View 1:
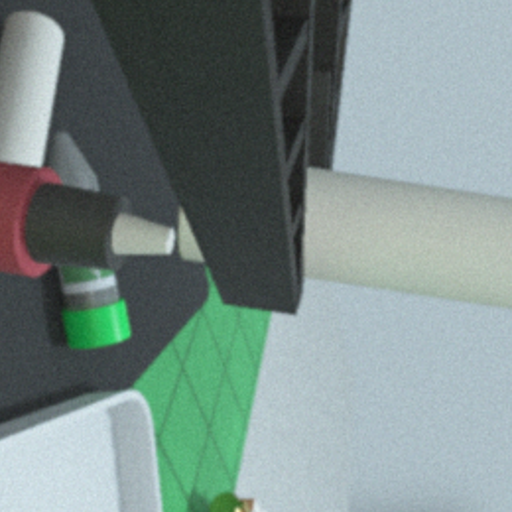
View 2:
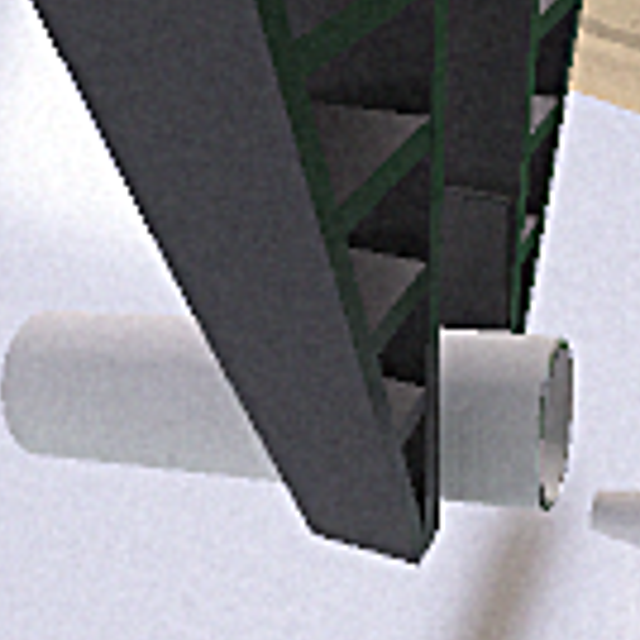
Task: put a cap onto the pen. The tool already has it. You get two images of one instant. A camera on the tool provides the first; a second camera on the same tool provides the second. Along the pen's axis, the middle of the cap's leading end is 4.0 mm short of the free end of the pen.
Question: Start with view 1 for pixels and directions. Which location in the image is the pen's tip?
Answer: (170, 241)

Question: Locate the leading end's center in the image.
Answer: (190, 204)

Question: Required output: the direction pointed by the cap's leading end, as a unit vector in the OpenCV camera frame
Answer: [-0.99, -0.15, 0.00]

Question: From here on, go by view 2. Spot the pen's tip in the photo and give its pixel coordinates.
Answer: (594, 509)

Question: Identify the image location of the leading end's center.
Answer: (557, 424)

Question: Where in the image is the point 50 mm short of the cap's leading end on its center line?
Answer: (95, 386)

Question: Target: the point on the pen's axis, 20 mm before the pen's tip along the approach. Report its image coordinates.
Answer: (397, 472)

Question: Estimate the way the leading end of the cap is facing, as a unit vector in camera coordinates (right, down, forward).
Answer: [0.96, 0.11, -0.27]

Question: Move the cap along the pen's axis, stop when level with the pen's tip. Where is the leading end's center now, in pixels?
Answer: (600, 432)

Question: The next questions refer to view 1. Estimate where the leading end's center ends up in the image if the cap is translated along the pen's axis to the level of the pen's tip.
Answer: (163, 201)

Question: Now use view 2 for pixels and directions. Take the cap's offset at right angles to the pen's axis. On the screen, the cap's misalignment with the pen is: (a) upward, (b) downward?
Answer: (a) upward

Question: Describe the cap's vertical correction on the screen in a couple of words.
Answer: Move it down

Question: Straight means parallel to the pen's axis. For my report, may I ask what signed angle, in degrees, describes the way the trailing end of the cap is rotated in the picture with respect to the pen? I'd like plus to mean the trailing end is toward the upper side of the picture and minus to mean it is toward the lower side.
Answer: -5°

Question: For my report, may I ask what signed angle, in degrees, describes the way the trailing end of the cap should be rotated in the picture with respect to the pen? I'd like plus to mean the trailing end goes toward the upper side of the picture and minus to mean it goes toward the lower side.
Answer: +5°

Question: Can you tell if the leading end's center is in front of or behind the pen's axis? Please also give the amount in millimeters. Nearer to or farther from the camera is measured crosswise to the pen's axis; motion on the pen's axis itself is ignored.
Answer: In front, 5.0 mm
